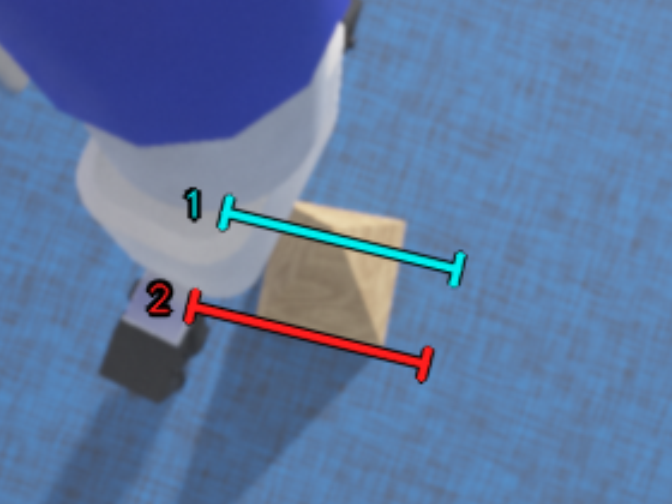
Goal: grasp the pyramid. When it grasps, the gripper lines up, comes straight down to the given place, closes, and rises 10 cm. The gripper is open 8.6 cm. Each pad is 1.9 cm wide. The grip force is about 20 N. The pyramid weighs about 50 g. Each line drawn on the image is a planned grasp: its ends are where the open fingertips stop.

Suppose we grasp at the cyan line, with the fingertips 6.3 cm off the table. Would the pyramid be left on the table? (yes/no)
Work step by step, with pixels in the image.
Open fingertips: (226, 212) and (457, 269)
Way in: clear.
The fingers overlap it by 1.5 cm from their tips.
Width at the pads: 1.2 cm
Once gripped, the pads press on it about 20° from head-on.
Weight: about 50 g
Center of mass: (332, 263), 0.0 cm horizontally from the middle of where it's gripped
The pads can hold that.
Answer: no
